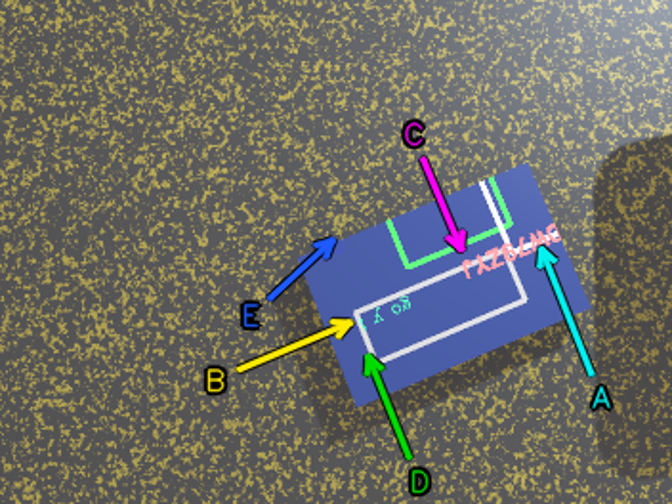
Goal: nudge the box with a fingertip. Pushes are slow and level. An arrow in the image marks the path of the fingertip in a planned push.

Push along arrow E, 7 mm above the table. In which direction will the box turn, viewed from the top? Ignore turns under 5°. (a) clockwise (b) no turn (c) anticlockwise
a
